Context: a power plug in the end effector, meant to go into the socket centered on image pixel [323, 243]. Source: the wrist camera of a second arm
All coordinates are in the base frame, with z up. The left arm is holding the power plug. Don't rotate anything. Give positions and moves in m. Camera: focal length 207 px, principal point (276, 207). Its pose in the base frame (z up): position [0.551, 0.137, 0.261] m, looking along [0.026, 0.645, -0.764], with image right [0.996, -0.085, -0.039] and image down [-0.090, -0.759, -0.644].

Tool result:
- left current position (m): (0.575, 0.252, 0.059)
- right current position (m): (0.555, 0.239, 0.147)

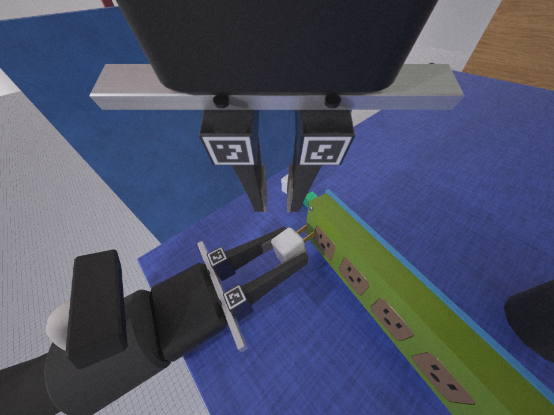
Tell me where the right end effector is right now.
(0.555, 0.239, 0.147)
